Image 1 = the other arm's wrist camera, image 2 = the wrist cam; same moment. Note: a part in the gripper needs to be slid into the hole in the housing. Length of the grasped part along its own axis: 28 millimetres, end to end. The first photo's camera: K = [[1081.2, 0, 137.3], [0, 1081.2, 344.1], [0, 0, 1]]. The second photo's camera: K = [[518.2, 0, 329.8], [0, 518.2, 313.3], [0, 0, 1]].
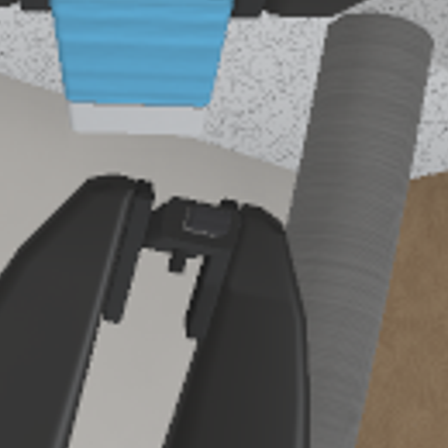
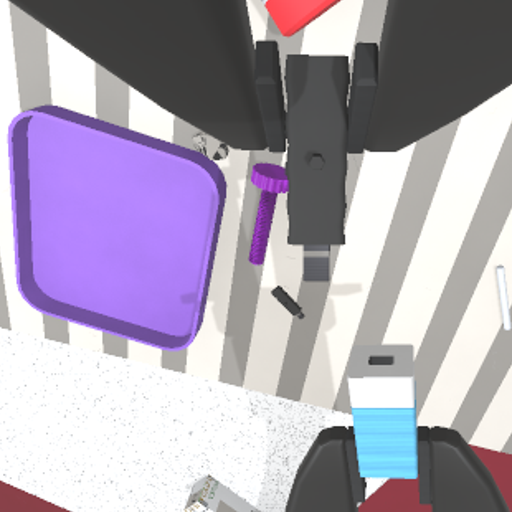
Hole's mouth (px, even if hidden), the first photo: (138, 78)
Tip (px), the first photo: (211, 219)
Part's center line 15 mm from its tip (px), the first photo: (186, 229)
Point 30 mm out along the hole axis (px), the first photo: (135, 180)
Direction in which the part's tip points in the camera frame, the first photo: [0.12, 0.04, -0.99]
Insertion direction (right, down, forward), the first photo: [0.01, -0.12, -0.99]
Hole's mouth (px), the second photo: (381, 360)
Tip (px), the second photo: (316, 278)
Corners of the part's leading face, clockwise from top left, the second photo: (303, 276), (329, 276), (329, 281), (302, 281)
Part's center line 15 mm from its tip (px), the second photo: (316, 169)
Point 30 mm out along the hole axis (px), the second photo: (366, 186)
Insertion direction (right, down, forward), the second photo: [0.12, 0.85, 0.51]
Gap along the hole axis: 19.4 mm
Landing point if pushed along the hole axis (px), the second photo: (332, 385)
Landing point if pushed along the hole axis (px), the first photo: (231, 161)
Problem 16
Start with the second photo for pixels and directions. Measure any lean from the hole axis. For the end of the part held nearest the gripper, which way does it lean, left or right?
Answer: right
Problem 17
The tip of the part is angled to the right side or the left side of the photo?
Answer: It is angled to the left side.
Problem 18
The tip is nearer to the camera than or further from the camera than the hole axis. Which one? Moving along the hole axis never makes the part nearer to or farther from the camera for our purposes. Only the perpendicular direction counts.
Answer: Nearer
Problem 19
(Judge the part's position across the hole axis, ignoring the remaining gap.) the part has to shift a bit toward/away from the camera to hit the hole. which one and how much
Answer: away, 5.3 mm
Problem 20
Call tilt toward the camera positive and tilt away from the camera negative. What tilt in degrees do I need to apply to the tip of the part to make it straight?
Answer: -8°
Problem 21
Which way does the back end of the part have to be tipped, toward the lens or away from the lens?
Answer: Toward the lens
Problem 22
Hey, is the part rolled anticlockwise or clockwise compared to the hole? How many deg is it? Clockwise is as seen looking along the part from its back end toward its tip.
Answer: 9° anticlockwise
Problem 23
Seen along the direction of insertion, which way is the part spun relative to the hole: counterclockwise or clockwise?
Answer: It's spun counterclockwise.
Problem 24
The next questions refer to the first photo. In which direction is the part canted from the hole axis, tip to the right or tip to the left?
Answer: Right
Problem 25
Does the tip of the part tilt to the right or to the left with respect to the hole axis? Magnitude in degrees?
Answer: 8° right
